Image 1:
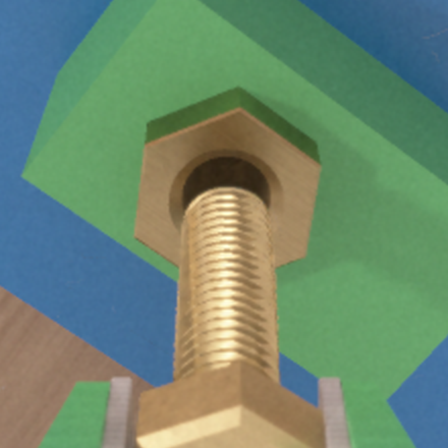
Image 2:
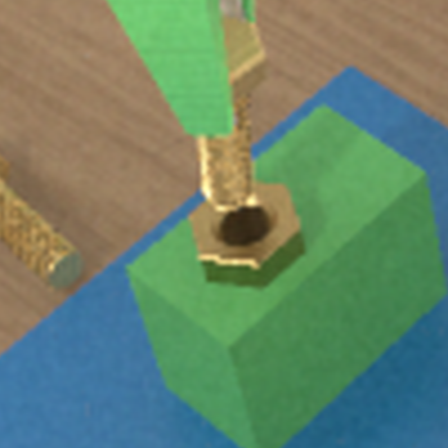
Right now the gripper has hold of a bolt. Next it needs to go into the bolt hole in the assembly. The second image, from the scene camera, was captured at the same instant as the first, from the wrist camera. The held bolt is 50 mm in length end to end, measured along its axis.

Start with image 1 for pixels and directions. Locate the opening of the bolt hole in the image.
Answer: [226, 203]
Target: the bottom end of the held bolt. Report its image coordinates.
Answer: [227, 223]
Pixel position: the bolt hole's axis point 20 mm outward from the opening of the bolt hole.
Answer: [227, 267]
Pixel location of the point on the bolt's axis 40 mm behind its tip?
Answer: [226, 428]
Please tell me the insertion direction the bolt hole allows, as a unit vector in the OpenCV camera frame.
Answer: [0.00, -0.37, 0.93]
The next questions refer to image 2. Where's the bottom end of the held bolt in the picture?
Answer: [228, 190]
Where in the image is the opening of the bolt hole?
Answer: [243, 220]
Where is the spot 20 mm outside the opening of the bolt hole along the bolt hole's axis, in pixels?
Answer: [228, 165]
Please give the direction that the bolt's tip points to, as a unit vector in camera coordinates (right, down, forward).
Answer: [-0.02, 0.72, 0.70]
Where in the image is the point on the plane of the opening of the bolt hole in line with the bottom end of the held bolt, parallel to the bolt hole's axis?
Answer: [236, 220]
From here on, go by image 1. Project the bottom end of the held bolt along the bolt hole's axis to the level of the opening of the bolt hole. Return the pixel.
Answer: [226, 191]
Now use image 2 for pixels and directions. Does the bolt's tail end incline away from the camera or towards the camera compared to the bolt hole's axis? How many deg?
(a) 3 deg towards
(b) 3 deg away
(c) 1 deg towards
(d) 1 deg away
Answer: a
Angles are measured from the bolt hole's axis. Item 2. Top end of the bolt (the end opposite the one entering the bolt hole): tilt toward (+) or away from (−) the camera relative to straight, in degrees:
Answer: 3°
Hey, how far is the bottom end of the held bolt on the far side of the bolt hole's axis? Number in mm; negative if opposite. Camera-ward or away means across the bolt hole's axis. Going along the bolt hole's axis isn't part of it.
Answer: 0.7
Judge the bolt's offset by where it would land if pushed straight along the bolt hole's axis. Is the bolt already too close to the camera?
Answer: No
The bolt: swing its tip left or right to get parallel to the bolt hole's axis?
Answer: right
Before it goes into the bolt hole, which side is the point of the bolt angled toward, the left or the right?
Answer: It's angled toward the left.
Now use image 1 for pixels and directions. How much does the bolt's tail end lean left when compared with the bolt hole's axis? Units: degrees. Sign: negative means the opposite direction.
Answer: 1
